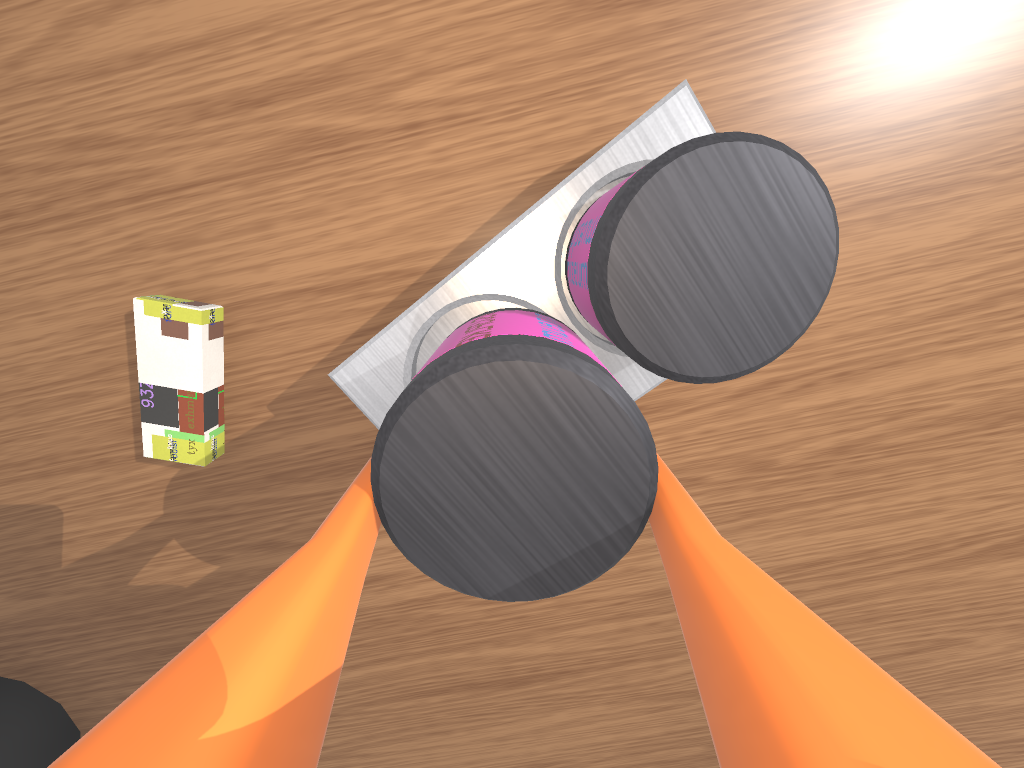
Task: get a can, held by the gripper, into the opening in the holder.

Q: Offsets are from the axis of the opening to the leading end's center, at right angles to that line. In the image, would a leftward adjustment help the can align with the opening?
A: Yes
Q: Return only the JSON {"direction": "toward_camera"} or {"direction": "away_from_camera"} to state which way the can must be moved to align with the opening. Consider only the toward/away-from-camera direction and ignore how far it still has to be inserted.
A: {"direction": "away_from_camera"}
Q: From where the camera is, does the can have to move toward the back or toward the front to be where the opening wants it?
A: back
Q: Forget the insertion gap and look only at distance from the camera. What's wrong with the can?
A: Too close to the camera.
